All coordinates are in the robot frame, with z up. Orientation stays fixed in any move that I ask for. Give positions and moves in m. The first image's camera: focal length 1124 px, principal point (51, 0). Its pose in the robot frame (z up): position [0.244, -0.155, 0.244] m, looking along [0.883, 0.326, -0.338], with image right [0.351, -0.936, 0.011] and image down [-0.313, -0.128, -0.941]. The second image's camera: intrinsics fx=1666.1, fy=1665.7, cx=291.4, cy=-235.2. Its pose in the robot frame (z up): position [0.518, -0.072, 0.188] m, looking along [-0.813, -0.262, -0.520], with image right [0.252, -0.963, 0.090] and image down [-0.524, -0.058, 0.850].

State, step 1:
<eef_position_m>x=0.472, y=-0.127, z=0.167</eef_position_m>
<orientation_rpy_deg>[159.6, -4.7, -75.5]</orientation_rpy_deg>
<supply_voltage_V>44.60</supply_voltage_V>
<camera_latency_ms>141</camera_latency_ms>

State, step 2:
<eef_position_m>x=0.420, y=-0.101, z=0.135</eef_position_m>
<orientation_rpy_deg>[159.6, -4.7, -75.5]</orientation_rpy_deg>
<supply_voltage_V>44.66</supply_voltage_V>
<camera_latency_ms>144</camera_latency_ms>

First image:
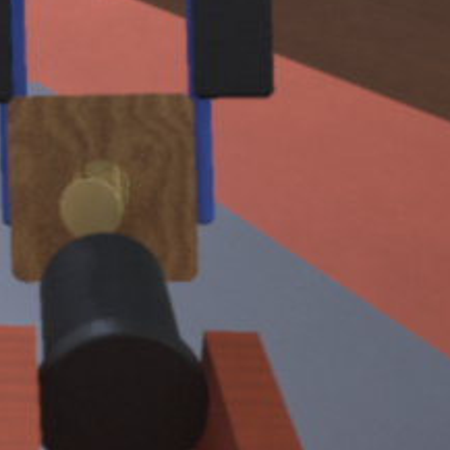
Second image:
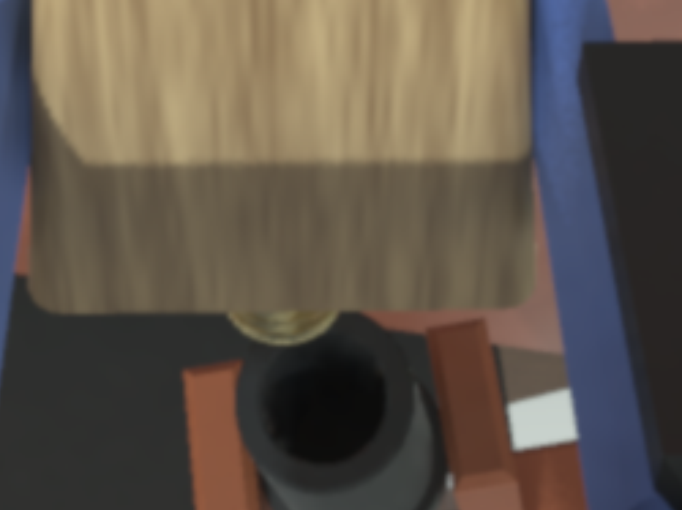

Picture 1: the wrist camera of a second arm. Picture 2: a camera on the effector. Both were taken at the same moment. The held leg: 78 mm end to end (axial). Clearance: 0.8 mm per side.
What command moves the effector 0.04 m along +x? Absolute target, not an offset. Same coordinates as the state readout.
x=0.460, y=-0.101, z=0.135
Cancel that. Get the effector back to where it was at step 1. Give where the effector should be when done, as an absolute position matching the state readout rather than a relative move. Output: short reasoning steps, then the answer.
Now at x=0.420, y=-0.101, z=0.135
Move by x=0.052, y=-0.026, z=0.032
x: 0.420 + 0.052 = 0.472
y: -0.101 - 0.026 = -0.127
z: 0.135 + 0.032 = 0.167
So: x=0.472, y=-0.127, z=0.167
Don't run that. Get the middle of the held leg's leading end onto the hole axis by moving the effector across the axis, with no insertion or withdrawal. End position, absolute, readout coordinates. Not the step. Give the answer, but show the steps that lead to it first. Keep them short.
Now at x=0.420, y=-0.101, z=0.135
Move by x=0.000, y=0.000, z=0.002
x: 0.420 + 0.000 = 0.420
y: -0.101 + 0.000 = -0.101
z: 0.135 + 0.002 = 0.137
So: x=0.420, y=-0.101, z=0.137
